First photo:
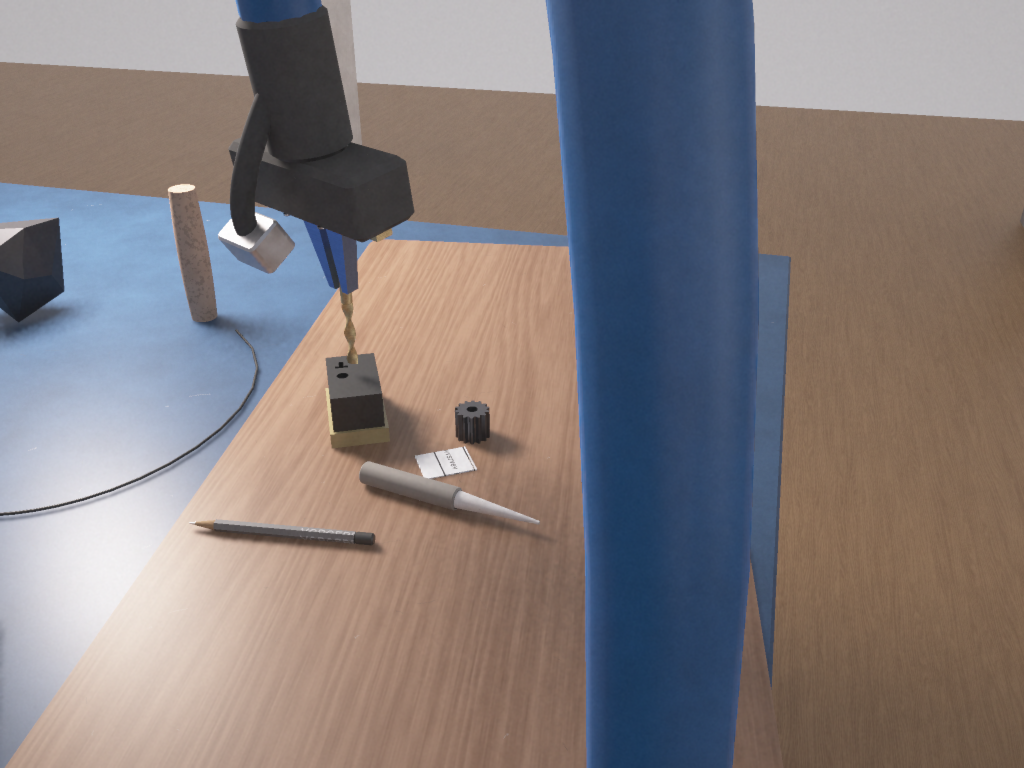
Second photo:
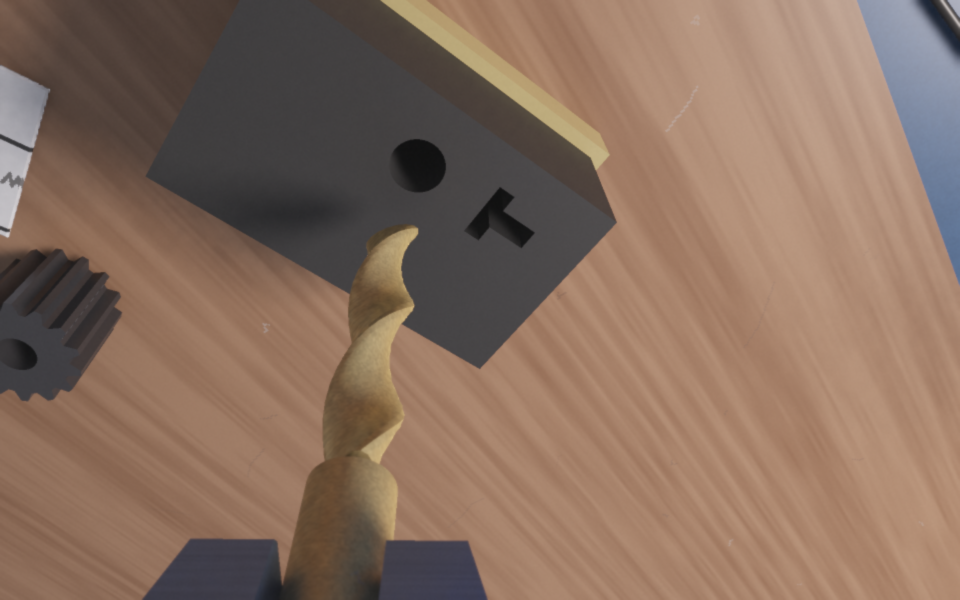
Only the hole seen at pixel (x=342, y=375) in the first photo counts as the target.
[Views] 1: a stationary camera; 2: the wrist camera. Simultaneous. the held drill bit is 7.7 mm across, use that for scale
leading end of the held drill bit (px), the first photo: [352, 362]
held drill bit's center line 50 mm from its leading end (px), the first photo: [346, 294]
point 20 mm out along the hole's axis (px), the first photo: [339, 349]
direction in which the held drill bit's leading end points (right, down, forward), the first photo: [0.00, 0.87, 0.49]
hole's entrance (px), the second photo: [417, 166]
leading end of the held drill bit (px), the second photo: [392, 238]
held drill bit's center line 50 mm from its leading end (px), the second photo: [344, 537]
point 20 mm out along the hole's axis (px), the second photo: [409, 232]
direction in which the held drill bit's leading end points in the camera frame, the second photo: [-0.02, -0.55, 0.84]
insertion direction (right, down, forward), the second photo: [-0.02, -0.55, 0.84]
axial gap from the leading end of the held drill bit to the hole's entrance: 8 mm
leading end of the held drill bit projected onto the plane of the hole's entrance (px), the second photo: [396, 211]
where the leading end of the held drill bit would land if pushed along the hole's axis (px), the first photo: [353, 373]
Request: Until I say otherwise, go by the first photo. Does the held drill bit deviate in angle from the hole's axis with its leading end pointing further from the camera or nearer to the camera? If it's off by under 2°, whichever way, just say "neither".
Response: neither
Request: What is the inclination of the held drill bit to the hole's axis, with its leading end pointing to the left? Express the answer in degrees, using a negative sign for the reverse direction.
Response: 0
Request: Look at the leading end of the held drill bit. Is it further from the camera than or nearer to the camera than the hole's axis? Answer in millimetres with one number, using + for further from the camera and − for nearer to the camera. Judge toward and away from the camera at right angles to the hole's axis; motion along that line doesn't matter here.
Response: 2
